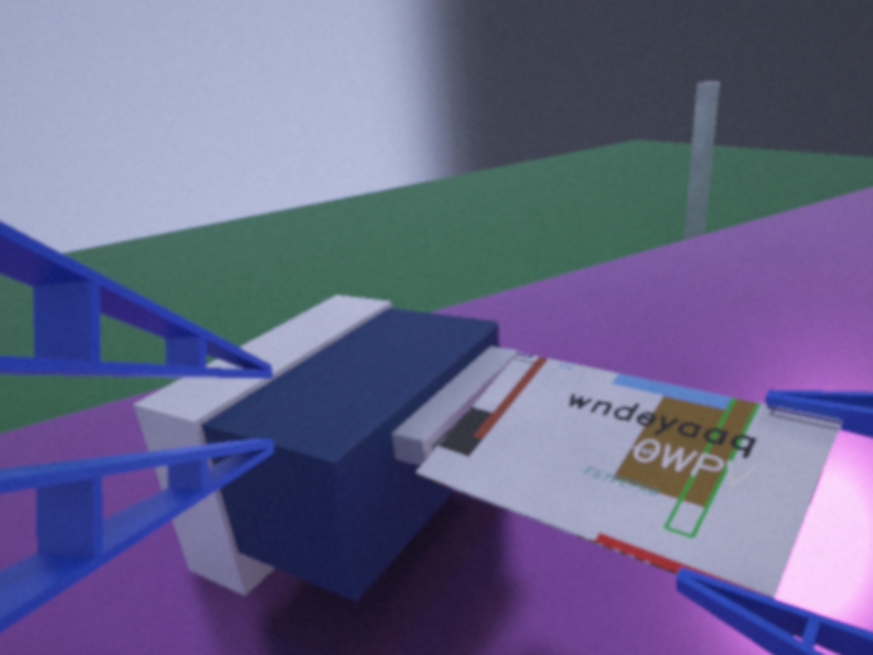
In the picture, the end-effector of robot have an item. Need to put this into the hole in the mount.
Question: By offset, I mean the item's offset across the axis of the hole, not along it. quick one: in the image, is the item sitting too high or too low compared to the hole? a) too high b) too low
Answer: b
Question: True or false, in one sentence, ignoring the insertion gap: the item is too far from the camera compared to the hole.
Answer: False, it is not too far from the camera.
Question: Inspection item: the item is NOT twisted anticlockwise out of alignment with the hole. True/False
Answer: False
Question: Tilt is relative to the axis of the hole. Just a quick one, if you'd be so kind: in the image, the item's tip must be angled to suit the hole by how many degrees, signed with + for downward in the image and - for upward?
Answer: +4°
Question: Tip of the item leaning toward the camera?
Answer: No
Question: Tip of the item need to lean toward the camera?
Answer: Yes
